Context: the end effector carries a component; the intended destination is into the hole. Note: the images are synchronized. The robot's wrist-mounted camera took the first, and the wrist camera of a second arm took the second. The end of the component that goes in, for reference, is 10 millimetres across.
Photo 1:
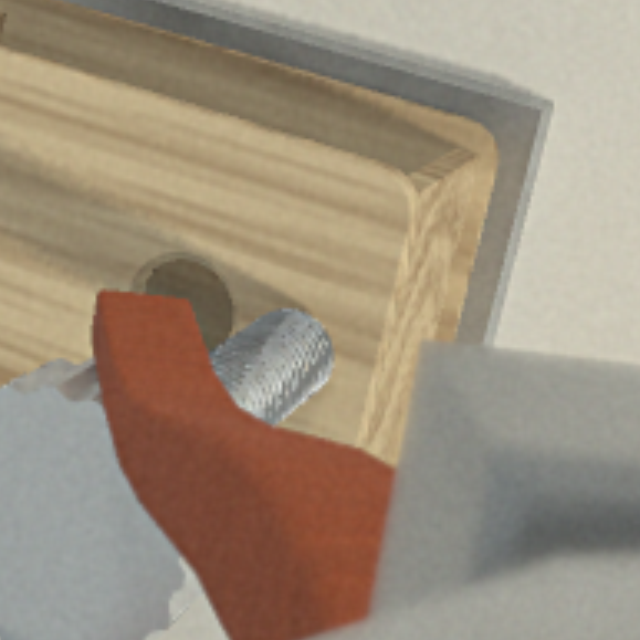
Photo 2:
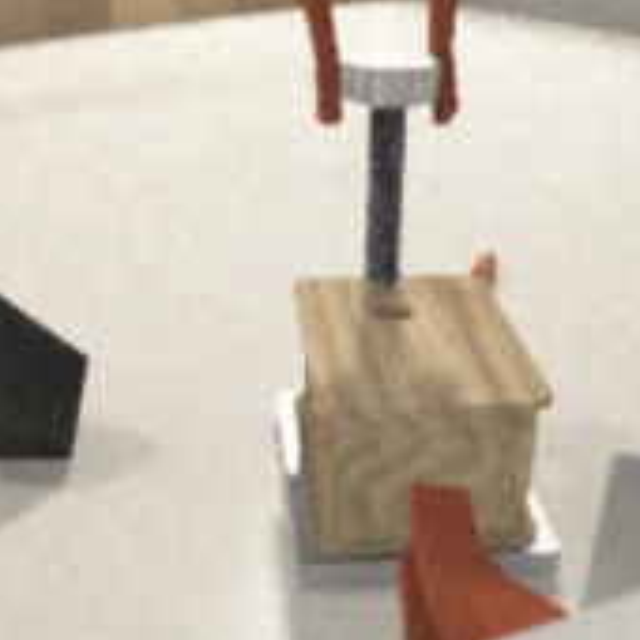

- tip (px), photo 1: (292, 351)
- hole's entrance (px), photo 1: (182, 311)
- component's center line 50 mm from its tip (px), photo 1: (87, 502)
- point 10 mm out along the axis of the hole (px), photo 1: (145, 333)
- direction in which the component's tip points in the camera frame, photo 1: [0.47, -0.11, 0.88]
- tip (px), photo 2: (381, 281)
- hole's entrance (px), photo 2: (391, 309)
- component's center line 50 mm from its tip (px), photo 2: (388, 86)
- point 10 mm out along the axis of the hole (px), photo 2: (393, 270)
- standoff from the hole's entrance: 1.8 mm
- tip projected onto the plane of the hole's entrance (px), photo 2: (381, 287)
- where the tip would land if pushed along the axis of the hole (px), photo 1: (298, 347)
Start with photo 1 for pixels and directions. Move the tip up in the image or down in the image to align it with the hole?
up
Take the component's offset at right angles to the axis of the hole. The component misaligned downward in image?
Yes
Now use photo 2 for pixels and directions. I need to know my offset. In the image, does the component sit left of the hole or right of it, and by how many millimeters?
Left of it, 2.9 mm
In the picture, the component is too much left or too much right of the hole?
Too much left
